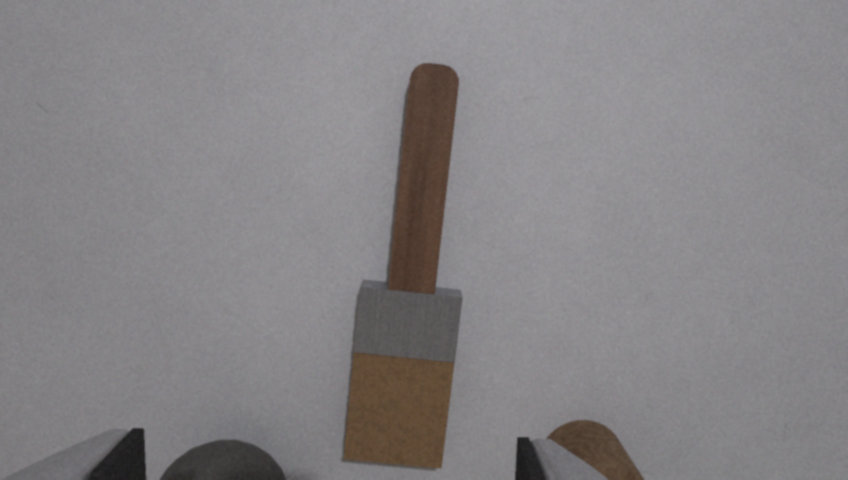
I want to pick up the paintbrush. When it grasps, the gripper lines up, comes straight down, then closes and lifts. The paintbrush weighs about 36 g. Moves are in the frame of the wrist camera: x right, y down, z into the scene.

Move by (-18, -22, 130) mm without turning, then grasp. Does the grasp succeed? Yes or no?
No

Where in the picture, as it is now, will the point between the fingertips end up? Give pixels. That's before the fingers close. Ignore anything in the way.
(331, 300)

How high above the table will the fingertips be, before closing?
6 mm

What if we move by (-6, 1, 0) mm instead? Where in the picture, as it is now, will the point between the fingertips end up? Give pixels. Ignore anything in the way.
(303, 477)

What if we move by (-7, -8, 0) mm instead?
(296, 428)
